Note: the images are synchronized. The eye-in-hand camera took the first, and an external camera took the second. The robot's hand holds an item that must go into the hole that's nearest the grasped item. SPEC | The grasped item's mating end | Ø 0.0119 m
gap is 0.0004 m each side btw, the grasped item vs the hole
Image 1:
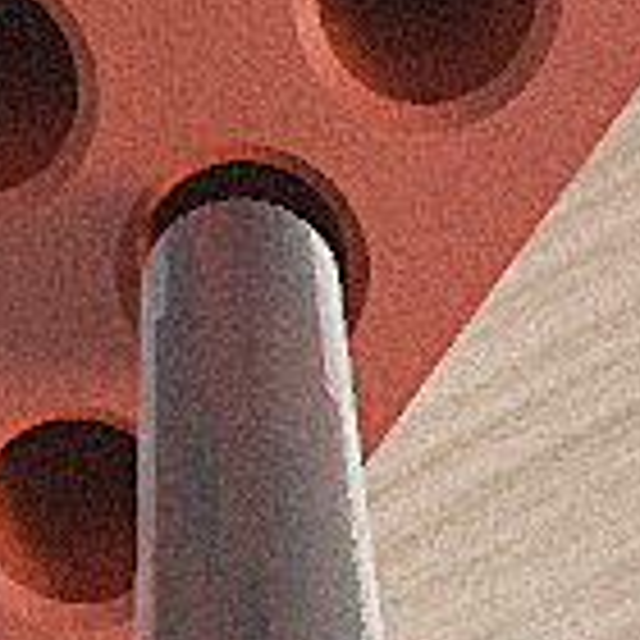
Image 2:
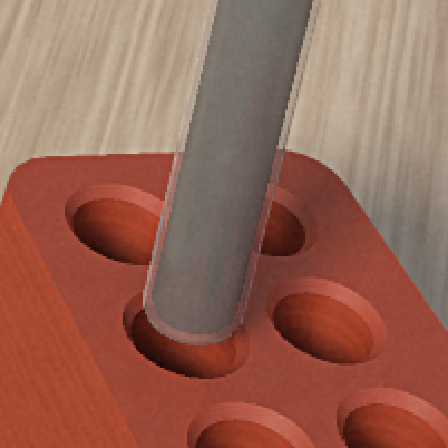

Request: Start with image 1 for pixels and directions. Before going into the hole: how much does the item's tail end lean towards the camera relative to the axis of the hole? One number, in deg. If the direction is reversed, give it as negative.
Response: -5
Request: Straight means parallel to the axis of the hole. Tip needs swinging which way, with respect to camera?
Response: Away from the camera.
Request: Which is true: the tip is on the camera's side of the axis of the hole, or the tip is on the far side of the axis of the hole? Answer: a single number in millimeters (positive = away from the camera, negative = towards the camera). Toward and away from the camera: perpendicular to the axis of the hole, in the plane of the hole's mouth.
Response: +0.2
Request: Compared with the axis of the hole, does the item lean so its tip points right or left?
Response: left
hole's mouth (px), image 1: (242, 273)
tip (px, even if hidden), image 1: (239, 289)
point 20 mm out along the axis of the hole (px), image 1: (235, 391)
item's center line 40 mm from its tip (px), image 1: (258, 636)
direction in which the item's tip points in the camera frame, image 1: [-0.02, -0.63, 0.78]
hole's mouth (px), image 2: (186, 331)
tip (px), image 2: (191, 314)
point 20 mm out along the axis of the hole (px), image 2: (238, 193)
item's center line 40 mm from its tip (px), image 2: (261, 16)
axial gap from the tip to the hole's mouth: 2.3 mm
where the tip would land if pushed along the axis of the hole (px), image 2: (185, 330)
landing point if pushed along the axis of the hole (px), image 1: (240, 276)
